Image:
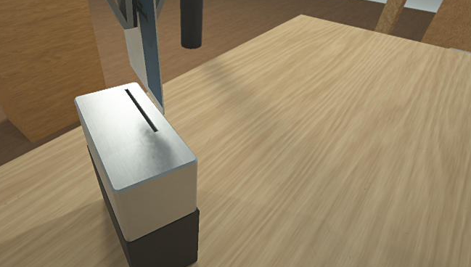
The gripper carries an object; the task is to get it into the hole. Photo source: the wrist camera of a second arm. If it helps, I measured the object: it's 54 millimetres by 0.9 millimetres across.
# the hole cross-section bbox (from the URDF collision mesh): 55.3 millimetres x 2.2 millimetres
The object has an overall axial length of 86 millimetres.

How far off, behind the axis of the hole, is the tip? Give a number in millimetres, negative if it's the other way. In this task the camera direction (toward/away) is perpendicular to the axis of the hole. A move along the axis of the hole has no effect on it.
2.4

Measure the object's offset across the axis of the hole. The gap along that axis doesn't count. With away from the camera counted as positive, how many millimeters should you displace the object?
-2.4 mm

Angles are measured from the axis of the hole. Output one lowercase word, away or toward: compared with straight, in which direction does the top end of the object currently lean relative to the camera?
toward

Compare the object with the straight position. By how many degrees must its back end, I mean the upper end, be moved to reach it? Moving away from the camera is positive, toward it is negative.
+11.0°

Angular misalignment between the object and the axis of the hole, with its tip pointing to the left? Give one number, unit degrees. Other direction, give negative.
-1.5

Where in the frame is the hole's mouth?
[139, 108]

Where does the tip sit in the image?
[146, 87]

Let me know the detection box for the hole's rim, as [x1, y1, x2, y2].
[124, 88, 157, 131]

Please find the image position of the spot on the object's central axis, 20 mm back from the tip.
[142, 62]

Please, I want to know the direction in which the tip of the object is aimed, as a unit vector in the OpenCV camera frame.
[-0.03, 0.64, 0.77]

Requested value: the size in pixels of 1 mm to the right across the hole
1.5

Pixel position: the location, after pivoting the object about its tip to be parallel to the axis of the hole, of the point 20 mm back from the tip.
[142, 58]

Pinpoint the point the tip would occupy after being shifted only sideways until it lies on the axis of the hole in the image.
[137, 90]

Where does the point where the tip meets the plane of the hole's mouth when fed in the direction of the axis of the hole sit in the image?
[148, 105]
